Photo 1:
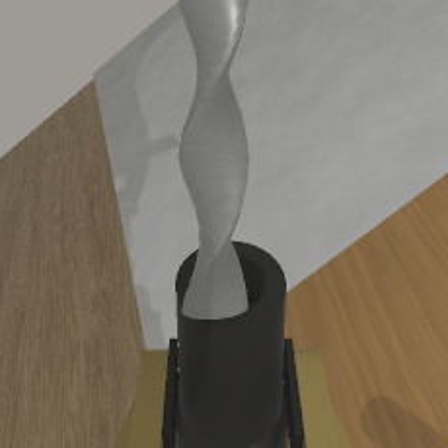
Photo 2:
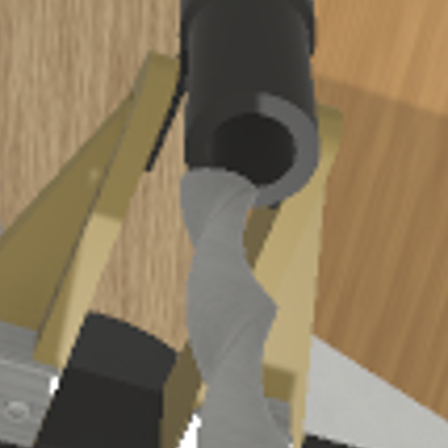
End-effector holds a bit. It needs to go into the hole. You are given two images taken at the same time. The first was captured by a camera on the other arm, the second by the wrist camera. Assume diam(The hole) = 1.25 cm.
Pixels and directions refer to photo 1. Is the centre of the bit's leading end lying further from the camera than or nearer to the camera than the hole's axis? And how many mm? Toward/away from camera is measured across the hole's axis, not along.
7 mm nearer
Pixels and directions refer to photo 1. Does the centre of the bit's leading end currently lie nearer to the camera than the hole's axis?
yes
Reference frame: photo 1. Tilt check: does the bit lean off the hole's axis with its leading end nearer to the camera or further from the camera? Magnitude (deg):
9.7° nearer
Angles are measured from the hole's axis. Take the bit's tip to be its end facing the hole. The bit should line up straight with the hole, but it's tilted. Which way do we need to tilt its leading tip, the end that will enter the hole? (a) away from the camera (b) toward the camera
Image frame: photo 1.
a
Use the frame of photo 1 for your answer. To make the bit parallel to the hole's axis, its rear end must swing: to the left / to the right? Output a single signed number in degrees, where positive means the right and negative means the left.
0.1
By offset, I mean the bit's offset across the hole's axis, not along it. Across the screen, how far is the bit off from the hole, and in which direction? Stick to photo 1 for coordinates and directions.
3 mm to the left
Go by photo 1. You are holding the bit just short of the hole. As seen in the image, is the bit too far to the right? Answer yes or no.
No
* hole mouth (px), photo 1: (230, 281)
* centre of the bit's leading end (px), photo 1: (215, 308)
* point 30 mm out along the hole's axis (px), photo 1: (230, 133)
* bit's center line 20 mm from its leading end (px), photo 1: (214, 195)
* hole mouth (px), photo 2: (251, 151)
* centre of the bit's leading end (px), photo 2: (217, 185)
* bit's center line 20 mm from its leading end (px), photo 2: (226, 264)
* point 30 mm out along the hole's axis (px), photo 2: (257, 305)
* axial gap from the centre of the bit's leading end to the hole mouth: 1 mm
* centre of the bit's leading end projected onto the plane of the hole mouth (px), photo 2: (218, 181)
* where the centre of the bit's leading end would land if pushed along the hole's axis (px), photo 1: (215, 312)
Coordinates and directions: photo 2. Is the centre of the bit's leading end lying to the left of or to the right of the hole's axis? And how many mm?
5 mm left
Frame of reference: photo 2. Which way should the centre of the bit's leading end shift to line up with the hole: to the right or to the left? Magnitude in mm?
5 mm right
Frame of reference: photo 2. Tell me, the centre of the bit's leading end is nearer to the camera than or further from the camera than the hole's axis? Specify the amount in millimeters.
5 mm further
